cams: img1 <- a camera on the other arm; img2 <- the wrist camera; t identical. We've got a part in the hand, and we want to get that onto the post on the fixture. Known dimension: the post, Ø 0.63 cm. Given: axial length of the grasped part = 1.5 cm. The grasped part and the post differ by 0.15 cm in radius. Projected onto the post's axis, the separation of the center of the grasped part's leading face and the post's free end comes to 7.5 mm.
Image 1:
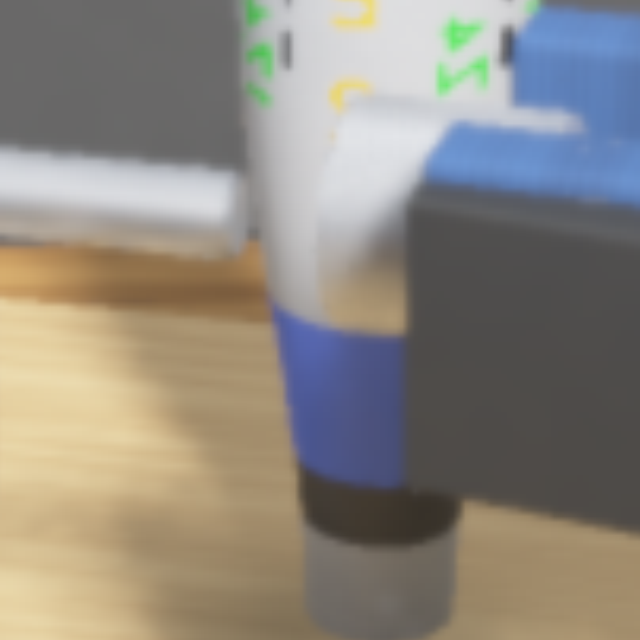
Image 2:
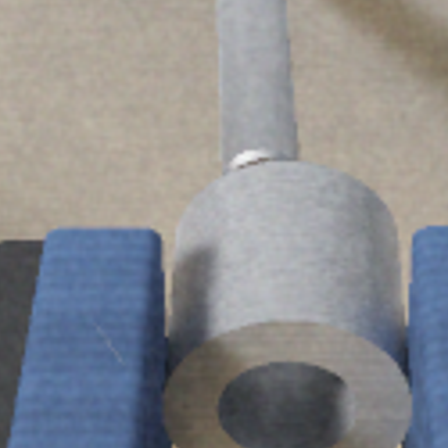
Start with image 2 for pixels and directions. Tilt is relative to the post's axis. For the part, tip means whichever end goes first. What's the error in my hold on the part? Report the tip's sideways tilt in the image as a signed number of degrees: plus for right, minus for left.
3.0°

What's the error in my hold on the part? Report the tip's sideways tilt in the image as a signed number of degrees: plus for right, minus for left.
3.0°

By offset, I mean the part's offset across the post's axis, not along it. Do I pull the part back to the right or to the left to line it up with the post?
left

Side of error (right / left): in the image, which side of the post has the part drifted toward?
Right

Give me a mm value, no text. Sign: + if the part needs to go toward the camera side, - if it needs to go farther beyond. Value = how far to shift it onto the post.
-0.9

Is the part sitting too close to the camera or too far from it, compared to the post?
Too close

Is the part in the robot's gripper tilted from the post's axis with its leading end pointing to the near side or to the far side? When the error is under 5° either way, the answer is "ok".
ok

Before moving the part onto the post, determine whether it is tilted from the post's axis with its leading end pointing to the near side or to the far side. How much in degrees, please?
far side, 0.3°

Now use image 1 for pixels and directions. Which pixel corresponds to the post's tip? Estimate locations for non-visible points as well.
(240,217)

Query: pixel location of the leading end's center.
(349,207)

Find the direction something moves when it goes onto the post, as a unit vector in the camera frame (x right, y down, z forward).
[-0.95, -0.09, 0.29]

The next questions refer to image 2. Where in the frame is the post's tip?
(262,184)

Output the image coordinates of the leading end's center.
(287,243)

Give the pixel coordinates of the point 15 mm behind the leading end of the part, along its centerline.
(287,408)

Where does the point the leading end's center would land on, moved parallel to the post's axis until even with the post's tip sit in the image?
(281,173)

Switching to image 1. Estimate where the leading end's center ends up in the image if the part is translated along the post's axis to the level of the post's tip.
(246,196)
